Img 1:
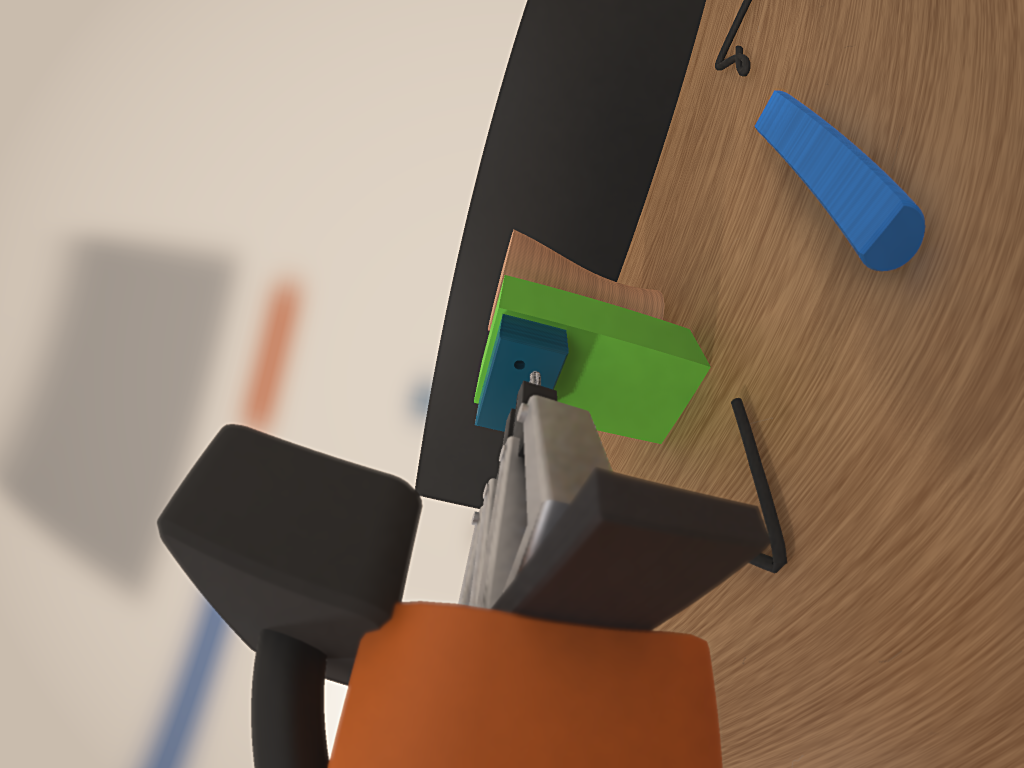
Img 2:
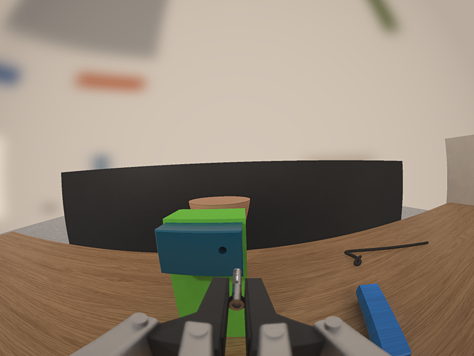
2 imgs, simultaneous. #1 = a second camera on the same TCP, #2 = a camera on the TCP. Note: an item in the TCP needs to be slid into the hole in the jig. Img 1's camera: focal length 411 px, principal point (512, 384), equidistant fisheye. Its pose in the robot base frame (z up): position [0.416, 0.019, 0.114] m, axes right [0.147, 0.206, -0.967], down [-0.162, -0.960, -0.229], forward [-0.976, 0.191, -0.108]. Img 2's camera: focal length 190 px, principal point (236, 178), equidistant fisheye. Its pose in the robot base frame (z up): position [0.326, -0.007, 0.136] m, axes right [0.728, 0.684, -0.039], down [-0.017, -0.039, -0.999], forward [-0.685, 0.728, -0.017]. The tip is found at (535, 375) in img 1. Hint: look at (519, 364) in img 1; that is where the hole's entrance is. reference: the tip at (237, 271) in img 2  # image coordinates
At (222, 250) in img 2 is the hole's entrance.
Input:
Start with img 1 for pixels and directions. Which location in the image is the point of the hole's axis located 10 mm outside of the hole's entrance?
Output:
(518, 379)

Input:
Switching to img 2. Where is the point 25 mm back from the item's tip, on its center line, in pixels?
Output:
(236, 300)

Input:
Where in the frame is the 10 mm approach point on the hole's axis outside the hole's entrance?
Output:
(220, 257)

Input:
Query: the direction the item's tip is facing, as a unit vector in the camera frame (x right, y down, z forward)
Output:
[0.01, 0.01, 1.00]

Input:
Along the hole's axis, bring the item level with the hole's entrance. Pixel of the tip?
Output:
(238, 257)

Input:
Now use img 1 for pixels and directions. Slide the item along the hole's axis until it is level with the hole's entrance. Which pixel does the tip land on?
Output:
(535, 351)

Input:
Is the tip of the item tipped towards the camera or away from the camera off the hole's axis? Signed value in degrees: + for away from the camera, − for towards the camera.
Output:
2

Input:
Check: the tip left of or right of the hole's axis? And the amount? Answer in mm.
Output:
Right, 6.5 mm

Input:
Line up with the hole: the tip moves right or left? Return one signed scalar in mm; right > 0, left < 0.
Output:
-6.5

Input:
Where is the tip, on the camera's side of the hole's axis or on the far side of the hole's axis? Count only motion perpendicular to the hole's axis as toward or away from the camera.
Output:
Camera's side

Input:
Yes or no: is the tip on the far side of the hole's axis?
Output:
No

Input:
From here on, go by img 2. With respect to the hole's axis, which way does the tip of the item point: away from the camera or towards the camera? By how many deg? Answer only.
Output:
Away, 2 degrees

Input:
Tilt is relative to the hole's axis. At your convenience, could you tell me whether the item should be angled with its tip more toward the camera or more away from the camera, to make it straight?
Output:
Toward
